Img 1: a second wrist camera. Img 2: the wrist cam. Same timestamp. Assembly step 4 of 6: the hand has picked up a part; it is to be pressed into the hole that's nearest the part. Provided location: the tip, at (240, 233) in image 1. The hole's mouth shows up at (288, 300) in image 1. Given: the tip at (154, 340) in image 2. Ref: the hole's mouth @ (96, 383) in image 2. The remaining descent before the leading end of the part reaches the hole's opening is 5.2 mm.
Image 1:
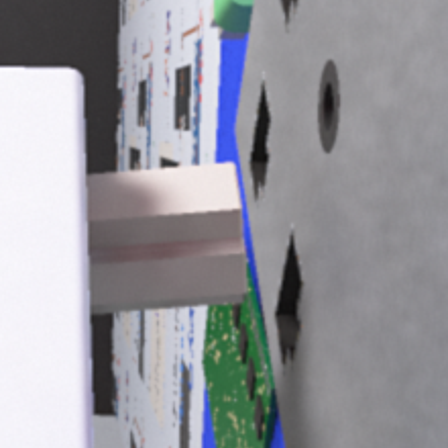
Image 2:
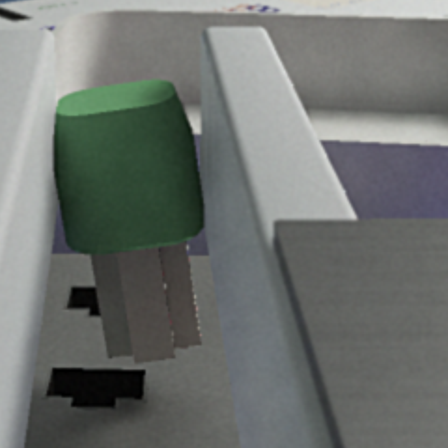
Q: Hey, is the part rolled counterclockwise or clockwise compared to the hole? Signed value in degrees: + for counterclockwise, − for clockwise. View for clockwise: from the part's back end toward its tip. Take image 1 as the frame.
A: +4
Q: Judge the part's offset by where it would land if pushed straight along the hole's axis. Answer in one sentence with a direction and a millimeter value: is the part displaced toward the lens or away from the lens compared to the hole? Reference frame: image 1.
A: It is displaced 4.0 mm toward the lens.
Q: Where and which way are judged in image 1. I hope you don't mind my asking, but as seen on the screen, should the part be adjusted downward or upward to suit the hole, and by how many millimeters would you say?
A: Downward, 6.2 mm
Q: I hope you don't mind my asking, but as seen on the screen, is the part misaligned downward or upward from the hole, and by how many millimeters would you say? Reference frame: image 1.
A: Upward, 6.2 mm
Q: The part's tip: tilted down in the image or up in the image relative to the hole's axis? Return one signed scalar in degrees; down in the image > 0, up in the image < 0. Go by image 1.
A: -5
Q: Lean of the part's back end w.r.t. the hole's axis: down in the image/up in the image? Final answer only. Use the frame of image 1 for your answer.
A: down
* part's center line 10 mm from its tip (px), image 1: (133, 241)
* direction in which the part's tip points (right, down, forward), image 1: [0.99, -0.08, -0.08]
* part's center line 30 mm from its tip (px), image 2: (117, 113)
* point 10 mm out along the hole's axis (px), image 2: (95, 310)
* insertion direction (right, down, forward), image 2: [0.01, 0.97, 0.25]
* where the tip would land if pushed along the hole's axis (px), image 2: (154, 377)
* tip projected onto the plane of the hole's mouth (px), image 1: (296, 234)
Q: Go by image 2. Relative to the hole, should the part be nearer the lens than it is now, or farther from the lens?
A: Nearer
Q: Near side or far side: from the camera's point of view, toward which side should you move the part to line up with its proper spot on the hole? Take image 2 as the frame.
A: Near side
